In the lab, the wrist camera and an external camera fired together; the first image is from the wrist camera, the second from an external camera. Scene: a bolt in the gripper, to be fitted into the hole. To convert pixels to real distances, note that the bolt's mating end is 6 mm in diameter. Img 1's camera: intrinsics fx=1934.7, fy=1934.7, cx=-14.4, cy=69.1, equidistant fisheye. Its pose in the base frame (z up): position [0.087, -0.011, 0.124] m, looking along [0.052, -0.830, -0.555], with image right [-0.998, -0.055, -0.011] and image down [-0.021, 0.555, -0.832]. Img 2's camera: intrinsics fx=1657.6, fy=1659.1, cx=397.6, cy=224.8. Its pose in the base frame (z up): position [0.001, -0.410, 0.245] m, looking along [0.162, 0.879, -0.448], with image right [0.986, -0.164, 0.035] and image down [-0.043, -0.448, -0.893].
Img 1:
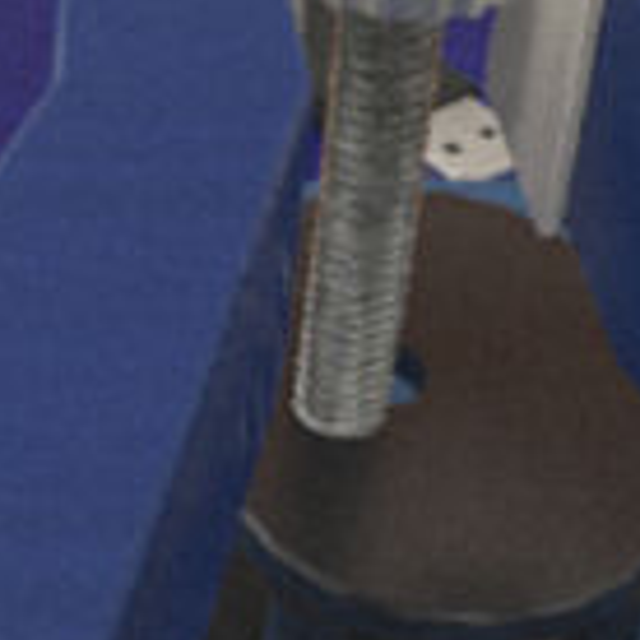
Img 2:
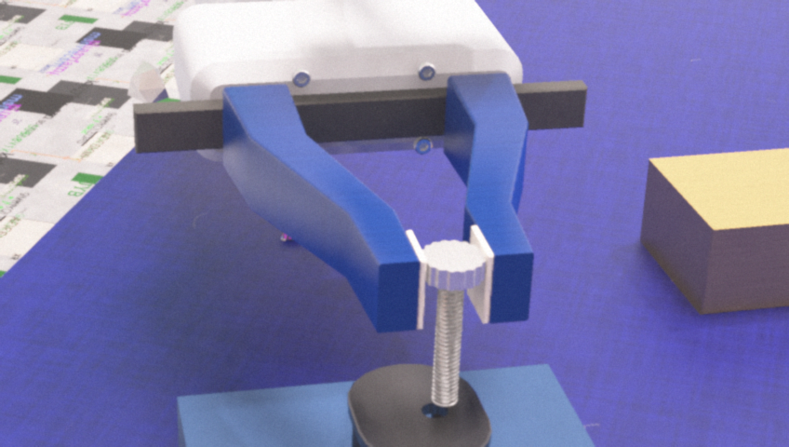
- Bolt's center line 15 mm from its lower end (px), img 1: [366, 218]
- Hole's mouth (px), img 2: [434, 410]
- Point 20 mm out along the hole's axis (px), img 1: [418, 116]
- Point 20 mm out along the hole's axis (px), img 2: [438, 333]
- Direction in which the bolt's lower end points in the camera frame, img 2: [-0.04, 0.89, 0.46]
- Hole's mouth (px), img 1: [379, 371]
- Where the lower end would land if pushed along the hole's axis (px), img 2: [444, 400]
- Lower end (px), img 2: [444, 400]
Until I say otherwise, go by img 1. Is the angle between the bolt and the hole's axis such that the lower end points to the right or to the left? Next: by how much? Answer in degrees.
0°
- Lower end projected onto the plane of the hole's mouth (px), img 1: [340, 410]
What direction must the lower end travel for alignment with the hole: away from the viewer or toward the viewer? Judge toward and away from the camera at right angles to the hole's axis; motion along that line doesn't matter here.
Away
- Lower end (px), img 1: [340, 408]
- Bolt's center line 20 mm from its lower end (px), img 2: [449, 324]
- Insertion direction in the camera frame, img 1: [0.01, 0.83, 0.55]
